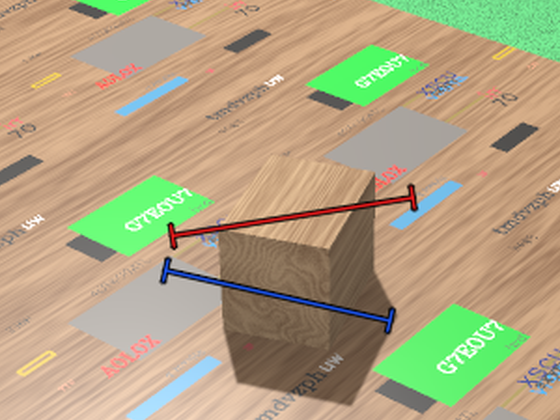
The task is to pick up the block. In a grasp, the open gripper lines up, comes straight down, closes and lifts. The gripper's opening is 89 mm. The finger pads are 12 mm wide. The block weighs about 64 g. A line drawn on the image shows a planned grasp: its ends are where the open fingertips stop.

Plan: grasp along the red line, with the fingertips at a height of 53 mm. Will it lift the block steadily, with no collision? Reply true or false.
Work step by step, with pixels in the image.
Open fingertips: (172, 235) and (412, 197)
Way in: clear.
Between the pads: nothing. They close 8 mm short of it.
Answer: false
